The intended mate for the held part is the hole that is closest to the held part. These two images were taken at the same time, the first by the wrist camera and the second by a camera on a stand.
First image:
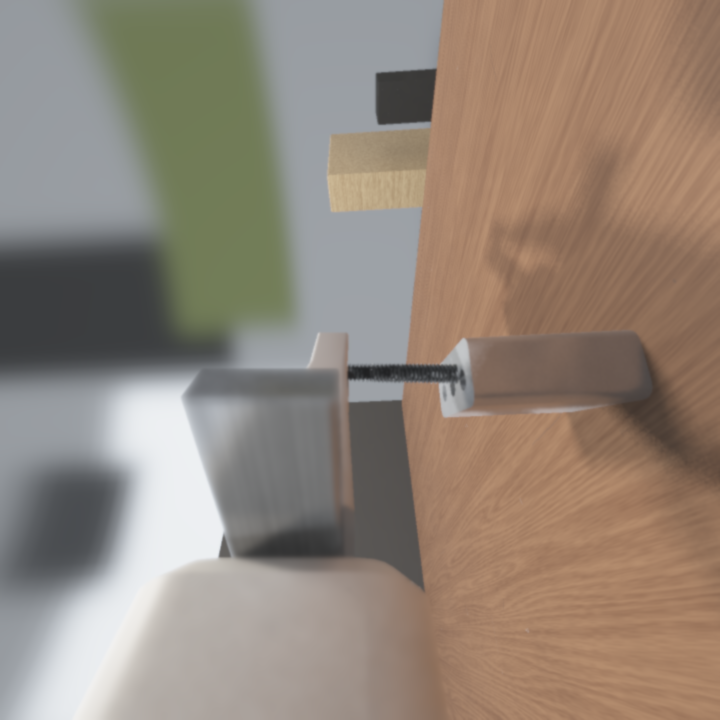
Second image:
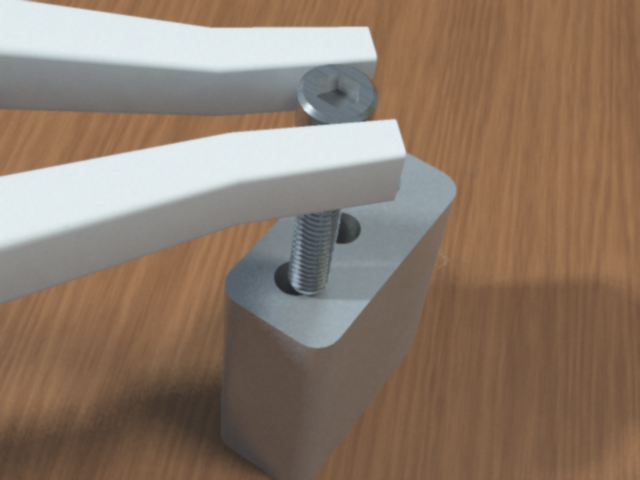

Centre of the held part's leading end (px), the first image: [456, 373]
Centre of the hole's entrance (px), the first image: [462, 379]
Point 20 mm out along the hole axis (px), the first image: [410, 382]
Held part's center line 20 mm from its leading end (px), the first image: [405, 373]
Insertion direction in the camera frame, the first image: [1.00, -0.05, -0.02]
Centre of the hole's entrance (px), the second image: [295, 278]
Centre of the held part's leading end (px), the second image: [308, 278]
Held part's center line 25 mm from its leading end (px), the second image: [320, 202]
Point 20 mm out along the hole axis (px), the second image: [302, 213]
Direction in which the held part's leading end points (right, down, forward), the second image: [-0.09, 0.56, 0.83]
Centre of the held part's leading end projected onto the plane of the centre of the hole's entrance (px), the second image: [307, 283]
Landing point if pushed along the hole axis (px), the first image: [461, 373]
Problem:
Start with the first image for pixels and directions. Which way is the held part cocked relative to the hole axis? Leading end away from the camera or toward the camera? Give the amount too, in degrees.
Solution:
3° away
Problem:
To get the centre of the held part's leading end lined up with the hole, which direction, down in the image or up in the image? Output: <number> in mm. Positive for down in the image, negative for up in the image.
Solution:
2.4
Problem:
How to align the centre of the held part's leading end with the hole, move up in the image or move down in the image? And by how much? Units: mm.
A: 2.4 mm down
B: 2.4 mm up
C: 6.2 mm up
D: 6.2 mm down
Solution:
A
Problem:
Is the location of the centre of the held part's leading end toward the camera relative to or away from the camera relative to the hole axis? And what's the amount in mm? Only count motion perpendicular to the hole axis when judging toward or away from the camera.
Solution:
1.0 mm away
